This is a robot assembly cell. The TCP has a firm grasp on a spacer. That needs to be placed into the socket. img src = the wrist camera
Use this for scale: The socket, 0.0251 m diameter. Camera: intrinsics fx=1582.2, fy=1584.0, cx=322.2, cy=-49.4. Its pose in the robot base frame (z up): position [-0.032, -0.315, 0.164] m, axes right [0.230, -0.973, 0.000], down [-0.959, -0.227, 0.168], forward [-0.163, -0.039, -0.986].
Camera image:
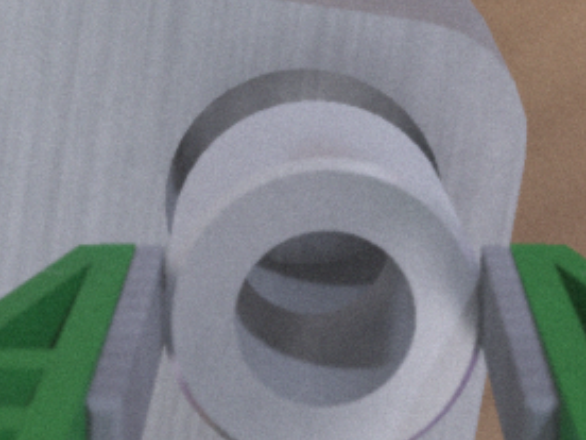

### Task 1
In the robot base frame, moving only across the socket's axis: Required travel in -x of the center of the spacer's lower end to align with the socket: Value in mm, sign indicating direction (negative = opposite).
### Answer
0.5
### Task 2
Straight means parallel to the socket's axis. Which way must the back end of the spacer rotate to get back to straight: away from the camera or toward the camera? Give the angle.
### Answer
Away from the camera, 2°
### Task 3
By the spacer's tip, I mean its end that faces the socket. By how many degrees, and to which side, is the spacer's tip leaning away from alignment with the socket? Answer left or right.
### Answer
3 degrees, left
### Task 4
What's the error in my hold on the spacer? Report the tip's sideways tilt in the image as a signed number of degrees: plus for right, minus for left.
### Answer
-3°
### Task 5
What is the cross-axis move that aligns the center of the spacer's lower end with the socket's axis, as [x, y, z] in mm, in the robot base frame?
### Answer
[-0.5, 0.7, 0.0]
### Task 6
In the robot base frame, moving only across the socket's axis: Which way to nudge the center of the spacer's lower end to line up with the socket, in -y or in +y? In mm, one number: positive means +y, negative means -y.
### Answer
0.7
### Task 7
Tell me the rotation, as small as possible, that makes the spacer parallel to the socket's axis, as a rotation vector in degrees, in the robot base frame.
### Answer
[-3, -3, 0]
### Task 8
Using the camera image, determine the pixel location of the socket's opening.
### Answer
(304, 204)
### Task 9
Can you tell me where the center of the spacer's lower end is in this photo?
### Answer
(312, 237)
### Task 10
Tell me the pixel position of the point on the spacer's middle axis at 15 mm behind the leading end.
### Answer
(322, 299)
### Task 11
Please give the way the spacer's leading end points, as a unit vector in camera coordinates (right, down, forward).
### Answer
[-0.06, -0.13, 0.99]
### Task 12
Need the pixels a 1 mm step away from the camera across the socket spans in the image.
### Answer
10.7
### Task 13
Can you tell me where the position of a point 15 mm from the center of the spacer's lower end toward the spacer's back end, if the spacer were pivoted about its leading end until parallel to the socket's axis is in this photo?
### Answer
(311, 307)
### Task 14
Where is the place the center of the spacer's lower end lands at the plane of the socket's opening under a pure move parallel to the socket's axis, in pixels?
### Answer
(313, 201)
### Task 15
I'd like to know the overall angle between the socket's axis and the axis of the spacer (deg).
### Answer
4 degrees
